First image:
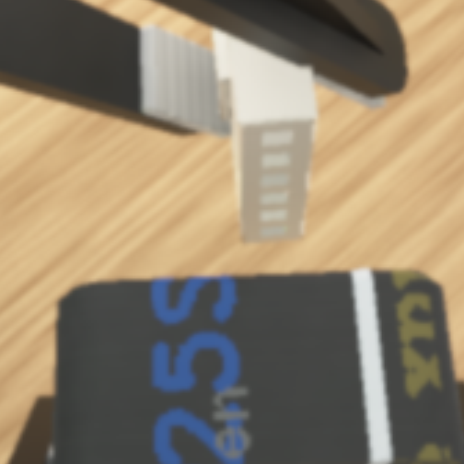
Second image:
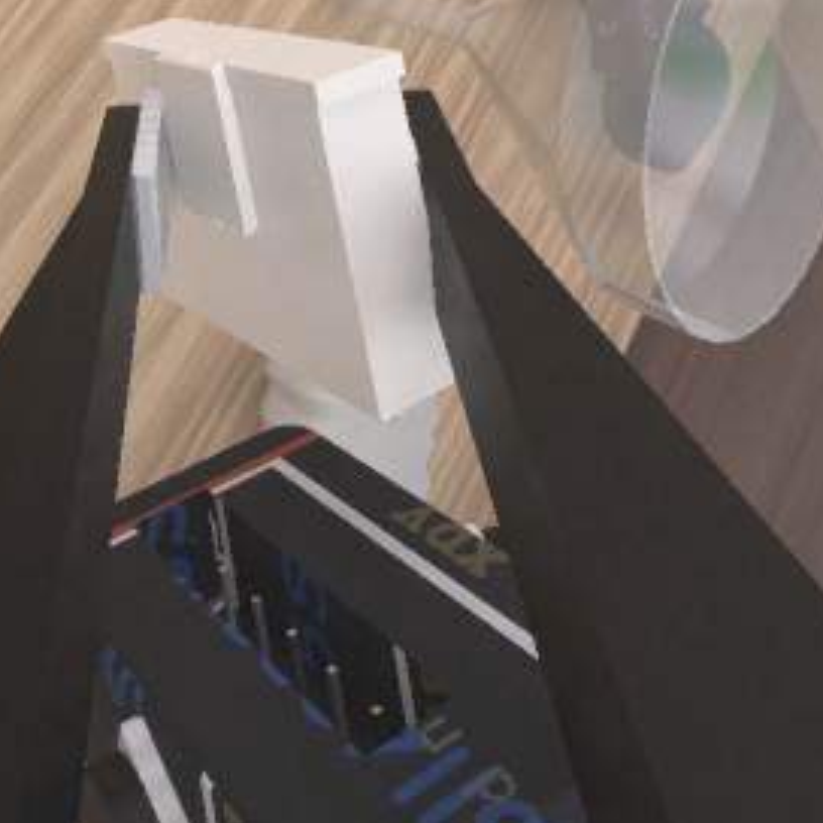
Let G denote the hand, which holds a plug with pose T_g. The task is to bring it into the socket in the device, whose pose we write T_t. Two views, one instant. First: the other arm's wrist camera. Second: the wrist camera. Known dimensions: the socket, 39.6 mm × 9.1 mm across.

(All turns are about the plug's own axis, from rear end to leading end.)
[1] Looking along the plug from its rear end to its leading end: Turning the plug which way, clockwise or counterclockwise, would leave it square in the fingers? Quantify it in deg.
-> 32 deg clockwise

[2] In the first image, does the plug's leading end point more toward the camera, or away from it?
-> toward
